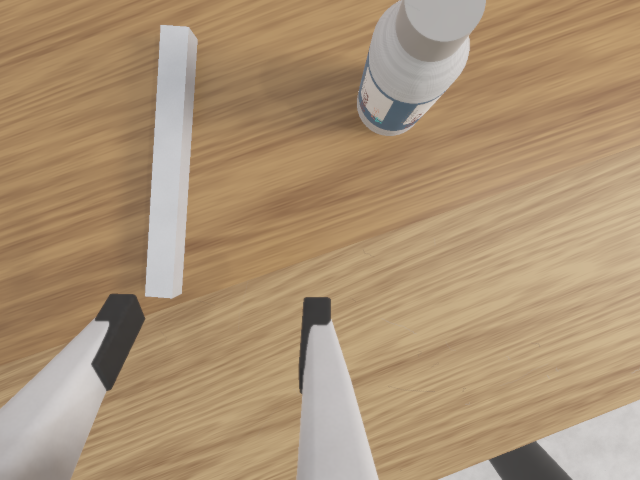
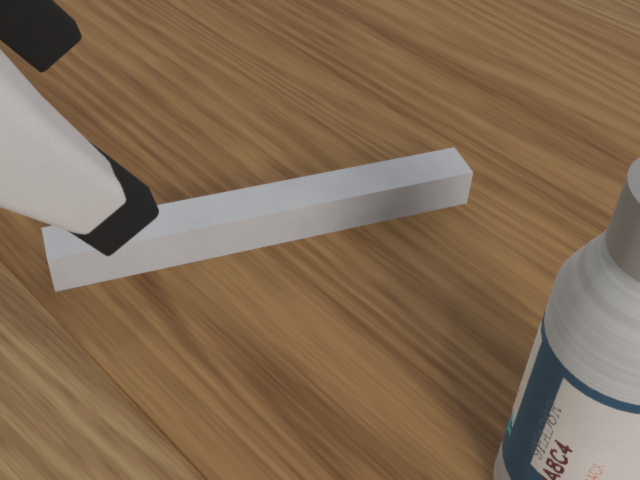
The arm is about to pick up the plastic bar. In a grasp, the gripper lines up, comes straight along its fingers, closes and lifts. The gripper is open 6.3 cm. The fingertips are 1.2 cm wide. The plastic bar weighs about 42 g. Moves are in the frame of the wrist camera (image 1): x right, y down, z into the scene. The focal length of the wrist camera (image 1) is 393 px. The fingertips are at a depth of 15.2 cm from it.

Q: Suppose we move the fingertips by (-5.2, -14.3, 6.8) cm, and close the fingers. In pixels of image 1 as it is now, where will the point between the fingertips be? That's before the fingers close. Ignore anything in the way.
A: (159, 32)

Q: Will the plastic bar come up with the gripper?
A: No.
